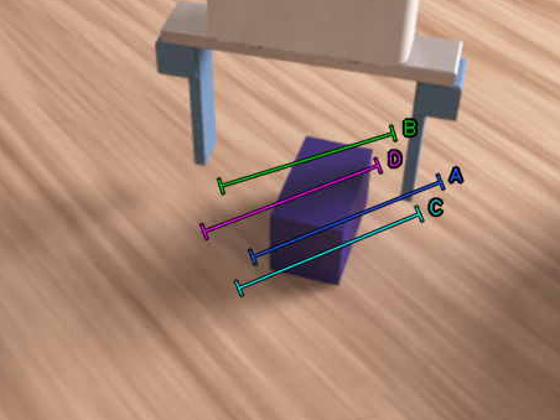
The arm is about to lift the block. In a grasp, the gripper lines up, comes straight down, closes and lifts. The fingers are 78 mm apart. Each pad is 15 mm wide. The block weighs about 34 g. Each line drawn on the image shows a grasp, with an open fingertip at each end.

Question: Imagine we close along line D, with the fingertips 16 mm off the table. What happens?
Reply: It's held firmly, and lifts cleanly.
